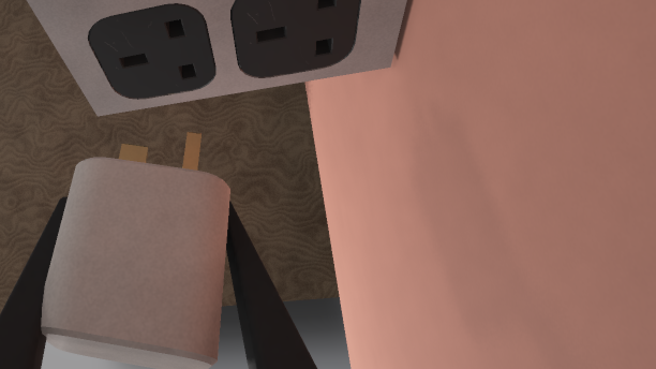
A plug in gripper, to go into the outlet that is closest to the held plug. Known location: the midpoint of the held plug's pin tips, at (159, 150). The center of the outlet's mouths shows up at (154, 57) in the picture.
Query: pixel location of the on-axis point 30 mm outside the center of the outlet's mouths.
(157, 129)

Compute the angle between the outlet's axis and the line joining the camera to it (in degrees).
48°

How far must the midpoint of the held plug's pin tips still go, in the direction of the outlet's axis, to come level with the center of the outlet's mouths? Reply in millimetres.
37.0 mm

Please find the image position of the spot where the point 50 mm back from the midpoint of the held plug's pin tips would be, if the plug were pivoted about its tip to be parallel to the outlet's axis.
(166, 325)

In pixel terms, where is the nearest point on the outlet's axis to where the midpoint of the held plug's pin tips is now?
(158, 149)

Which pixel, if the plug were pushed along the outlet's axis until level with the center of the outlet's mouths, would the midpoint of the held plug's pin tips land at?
(156, 58)

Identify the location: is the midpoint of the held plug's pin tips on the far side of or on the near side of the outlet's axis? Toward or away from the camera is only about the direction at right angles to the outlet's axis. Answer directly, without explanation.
far side

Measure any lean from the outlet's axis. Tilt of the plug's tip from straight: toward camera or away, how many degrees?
Toward, 3°

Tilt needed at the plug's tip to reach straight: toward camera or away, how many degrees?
Away, 3°

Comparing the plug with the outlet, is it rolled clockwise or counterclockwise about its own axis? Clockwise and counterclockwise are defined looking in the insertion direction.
clockwise

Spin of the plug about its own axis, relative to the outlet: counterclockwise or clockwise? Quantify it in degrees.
clockwise, 15°

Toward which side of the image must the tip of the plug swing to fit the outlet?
Left
